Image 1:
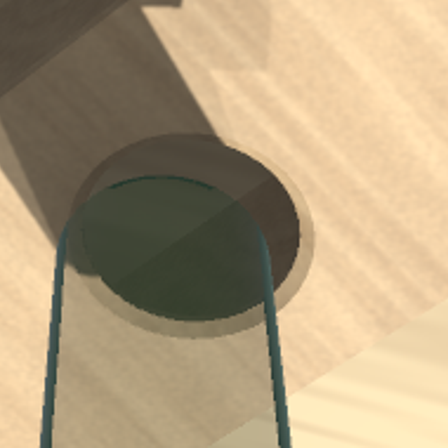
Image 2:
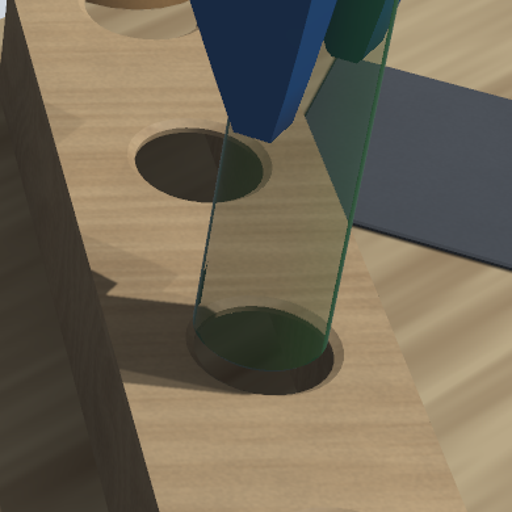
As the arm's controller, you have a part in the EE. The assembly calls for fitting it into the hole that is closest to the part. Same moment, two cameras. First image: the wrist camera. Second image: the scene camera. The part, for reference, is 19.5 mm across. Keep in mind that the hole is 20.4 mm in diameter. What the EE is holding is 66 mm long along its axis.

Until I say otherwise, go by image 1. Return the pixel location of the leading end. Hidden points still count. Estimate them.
(161, 259)
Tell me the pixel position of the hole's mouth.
(189, 238)
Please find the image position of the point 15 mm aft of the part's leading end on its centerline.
(163, 367)
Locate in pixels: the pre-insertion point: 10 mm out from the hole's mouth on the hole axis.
(188, 305)
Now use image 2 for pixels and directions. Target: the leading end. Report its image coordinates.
(259, 333)
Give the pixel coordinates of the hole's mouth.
(264, 344)
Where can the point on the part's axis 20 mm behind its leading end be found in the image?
(280, 220)
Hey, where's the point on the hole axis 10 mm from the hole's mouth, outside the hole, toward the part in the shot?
(274, 290)
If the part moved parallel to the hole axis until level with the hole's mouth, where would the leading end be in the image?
(255, 353)
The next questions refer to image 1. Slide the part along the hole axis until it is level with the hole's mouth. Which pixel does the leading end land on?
(163, 236)
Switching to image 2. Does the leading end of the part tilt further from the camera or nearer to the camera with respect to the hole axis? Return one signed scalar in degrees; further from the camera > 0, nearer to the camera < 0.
-1.9
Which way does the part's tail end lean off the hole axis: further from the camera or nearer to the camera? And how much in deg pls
1.9 deg further
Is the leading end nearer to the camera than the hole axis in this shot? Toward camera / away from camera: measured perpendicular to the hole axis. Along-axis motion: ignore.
Yes
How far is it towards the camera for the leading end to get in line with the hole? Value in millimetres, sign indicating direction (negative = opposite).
-2.3
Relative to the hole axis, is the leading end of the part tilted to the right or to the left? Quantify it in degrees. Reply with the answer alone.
0.8 deg left
